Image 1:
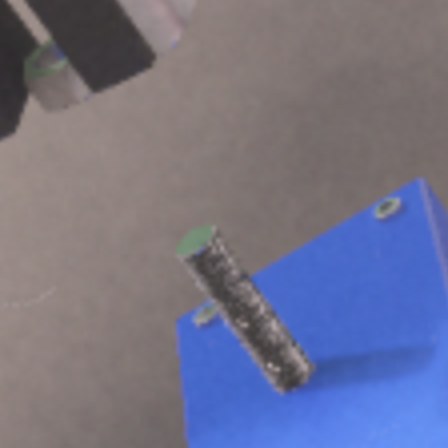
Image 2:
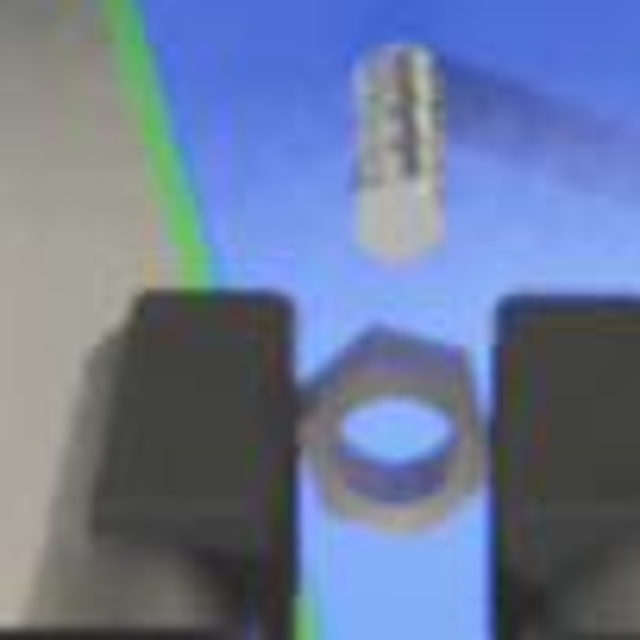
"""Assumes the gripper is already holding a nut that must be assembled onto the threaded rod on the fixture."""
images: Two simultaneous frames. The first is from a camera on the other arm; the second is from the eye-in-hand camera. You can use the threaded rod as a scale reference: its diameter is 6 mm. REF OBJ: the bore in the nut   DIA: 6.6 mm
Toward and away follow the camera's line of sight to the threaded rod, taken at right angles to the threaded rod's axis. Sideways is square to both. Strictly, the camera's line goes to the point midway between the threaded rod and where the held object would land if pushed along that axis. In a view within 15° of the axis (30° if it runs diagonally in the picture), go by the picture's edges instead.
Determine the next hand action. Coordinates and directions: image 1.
It's lined up and straight, so guide it straight on.
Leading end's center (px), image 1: [81, 84]
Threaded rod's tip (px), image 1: [194, 239]
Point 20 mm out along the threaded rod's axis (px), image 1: [103, 114]
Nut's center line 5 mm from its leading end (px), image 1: [57, 51]
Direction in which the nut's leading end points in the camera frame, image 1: [0.50, 0.68, 0.53]
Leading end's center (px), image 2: [395, 408]
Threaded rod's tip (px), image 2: [396, 221]
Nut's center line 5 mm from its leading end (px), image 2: [395, 453]
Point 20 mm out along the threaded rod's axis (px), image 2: [395, 370]
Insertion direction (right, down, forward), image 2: [0.00, -0.48, 0.88]
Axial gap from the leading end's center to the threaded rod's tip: 24.6 mm
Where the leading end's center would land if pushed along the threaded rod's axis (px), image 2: [397, 220]
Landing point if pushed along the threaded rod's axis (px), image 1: [194, 239]
